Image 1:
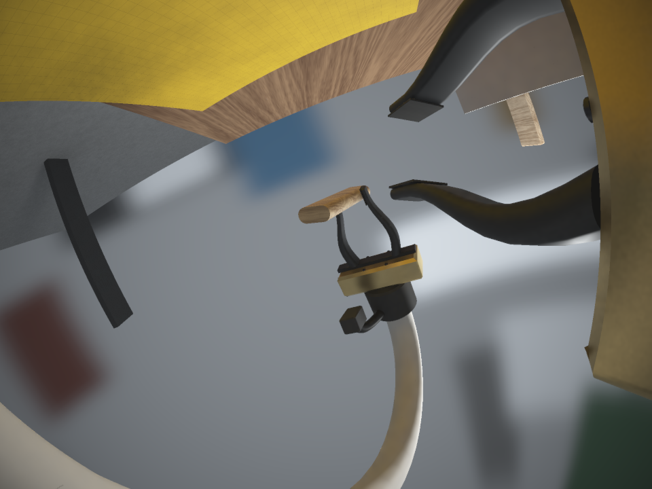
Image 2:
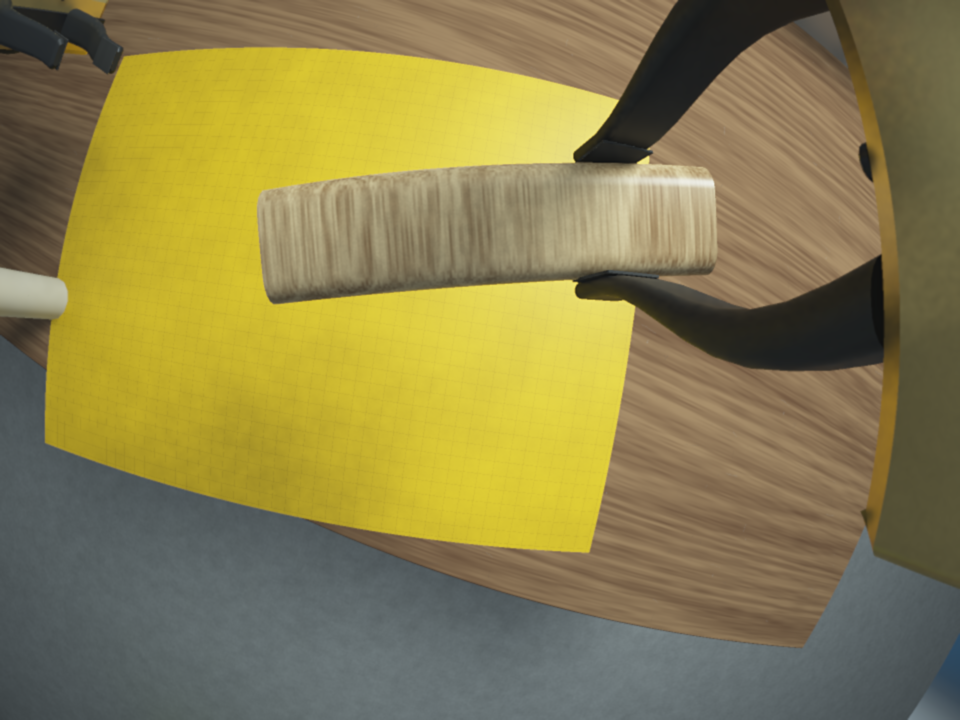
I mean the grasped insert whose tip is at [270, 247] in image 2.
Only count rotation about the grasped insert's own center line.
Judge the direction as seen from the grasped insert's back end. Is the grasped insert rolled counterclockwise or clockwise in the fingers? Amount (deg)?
11° counterclockwise
